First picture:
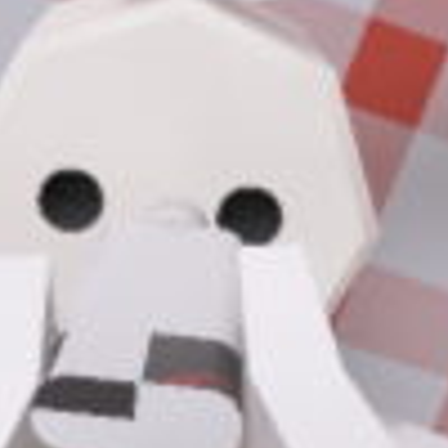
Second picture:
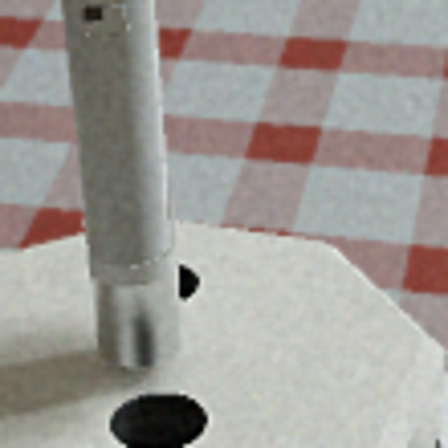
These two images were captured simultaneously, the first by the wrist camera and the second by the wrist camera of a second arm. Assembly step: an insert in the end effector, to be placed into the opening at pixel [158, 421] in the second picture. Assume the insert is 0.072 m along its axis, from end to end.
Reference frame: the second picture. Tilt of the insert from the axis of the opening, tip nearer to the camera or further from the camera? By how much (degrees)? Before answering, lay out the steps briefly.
If it were straight, the insert would be seen about 56° from end-on
It's seen about 59° from end-on
Its back end leans 59 - 56 = 3° further from the camera, so its tip points nearer to the camera
Answer: nearer, 3°
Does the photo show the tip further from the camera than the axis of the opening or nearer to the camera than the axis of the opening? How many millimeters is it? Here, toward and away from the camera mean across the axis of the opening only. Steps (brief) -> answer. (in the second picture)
The second picture: tip at [140, 346], opening at [158, 421]
The first picture: tip at [176, 226], opening at [249, 218]
Let g be the gap along the axis, d the offset away from the second picture's camera, and s the offset to the right in the second picture
s ≈ -1.1 mm
In the second picture it looks 7.6 mm out along the axis: 0.79 g + 0.61 d = 7.6
In the first picture it looks -9.9 mm across the axis (right is positive): -0.97 d + 0.25 s = -9.9
Solving: g = 2.0 mm, d = 9.9 mm
Answer: further, 9.9 mm
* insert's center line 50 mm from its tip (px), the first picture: [152, 342]
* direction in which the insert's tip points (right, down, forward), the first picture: [0.08, -0.24, 0.97]
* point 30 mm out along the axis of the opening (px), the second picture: [135, 130]
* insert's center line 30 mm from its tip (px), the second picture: [114, 55]
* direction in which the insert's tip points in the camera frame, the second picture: [0.07, 0.84, 0.54]
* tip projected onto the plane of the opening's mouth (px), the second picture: [141, 362]
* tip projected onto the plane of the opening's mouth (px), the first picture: [176, 222]
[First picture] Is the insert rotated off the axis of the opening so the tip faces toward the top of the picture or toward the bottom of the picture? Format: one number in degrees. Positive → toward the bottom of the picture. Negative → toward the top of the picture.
0
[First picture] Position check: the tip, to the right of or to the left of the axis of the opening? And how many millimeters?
left, 9.9 mm
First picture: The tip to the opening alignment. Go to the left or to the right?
right
